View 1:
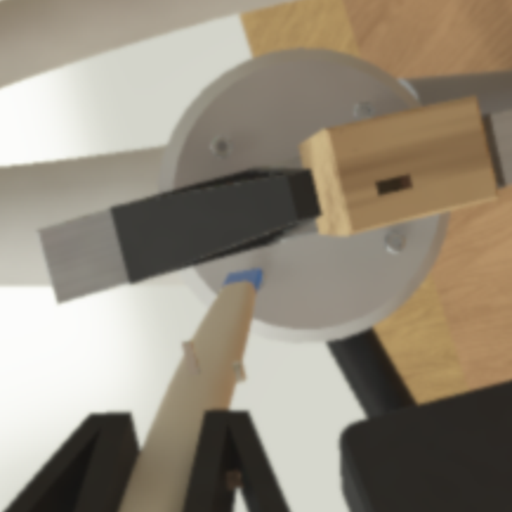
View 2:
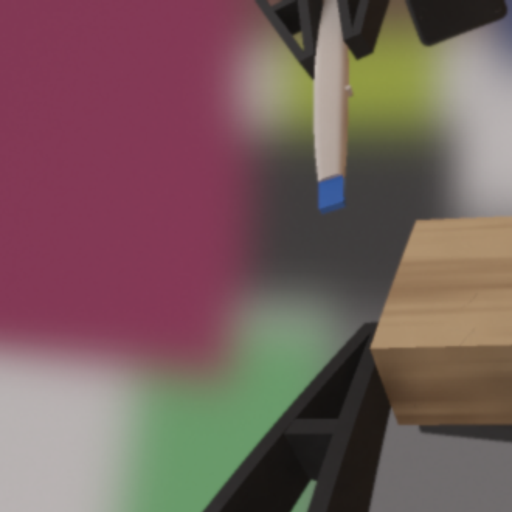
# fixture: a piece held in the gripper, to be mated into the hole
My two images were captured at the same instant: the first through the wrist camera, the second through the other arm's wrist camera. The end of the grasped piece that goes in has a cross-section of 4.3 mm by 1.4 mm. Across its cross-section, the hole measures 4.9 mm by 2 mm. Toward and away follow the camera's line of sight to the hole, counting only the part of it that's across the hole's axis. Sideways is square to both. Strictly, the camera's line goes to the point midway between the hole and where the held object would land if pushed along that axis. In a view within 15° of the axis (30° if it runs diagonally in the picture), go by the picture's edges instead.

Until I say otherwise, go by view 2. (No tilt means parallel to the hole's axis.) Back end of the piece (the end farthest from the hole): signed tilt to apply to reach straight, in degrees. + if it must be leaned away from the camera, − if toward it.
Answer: 4.3°

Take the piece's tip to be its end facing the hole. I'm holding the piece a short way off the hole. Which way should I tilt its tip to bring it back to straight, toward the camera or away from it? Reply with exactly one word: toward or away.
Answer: toward

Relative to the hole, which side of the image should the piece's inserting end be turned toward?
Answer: Left

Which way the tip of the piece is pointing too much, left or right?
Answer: It points too much to the right.

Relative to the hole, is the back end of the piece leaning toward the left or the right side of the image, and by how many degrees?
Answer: Toward the left side, 21.2 degrees

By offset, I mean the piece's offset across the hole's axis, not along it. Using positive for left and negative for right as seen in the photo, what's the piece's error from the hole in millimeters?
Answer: +22.7 mm

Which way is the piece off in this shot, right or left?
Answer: It's off to the left.
